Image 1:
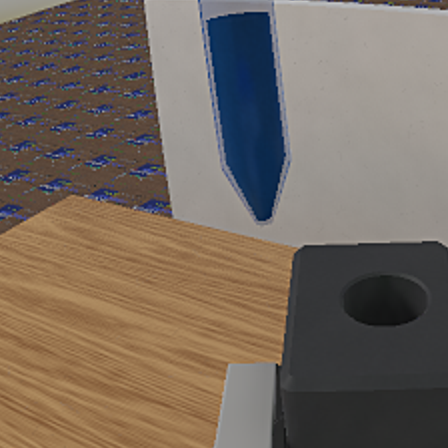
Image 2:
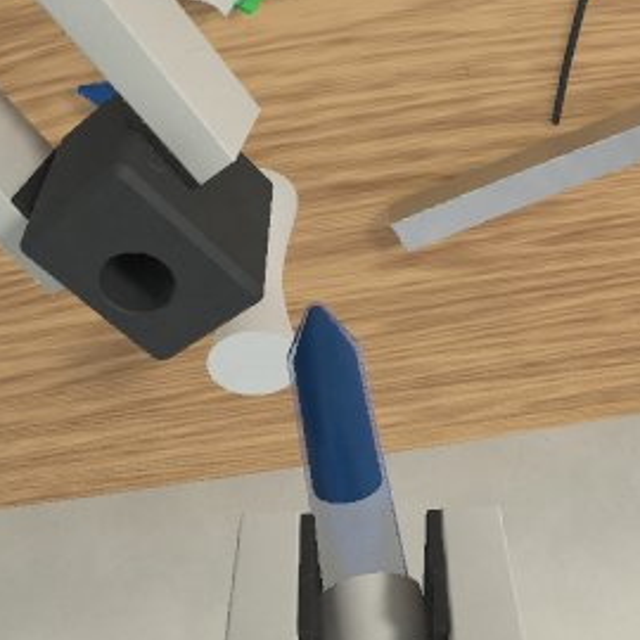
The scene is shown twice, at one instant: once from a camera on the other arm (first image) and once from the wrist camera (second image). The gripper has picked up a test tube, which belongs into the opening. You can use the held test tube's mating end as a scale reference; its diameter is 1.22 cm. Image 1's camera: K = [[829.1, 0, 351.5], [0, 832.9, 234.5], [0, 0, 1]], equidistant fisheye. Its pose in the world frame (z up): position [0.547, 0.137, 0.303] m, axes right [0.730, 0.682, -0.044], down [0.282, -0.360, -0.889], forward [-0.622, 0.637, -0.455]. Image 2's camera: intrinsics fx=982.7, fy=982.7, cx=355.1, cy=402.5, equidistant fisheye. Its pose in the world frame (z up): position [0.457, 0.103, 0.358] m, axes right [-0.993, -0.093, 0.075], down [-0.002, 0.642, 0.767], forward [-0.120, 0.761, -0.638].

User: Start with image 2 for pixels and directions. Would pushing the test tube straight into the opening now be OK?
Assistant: Not yet. Swing the test tube's rear end 9 deg left and 4 deg closer to the camera, pivoting on its leading end. Move the test tube 30.5 mm left. Then guide it straight in.
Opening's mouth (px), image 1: [385, 297]
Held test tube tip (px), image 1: [264, 222]
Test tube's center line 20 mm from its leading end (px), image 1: [249, 111]
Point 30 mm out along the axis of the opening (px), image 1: [381, 115]
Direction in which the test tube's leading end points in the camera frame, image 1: [0.09, 0.92, 0.39]
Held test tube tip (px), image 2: [315, 307]
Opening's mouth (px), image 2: [136, 284]
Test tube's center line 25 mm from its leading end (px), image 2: [336, 424]
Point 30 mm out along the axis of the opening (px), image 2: [107, 415]
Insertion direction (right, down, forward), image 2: [-0.02, -0.72, 0.69]
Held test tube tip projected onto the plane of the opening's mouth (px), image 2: [315, 305]
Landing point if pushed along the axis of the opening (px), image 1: [264, 224]
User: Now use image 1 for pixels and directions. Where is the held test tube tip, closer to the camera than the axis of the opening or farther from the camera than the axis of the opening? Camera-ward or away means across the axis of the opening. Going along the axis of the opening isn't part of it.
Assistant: Farther
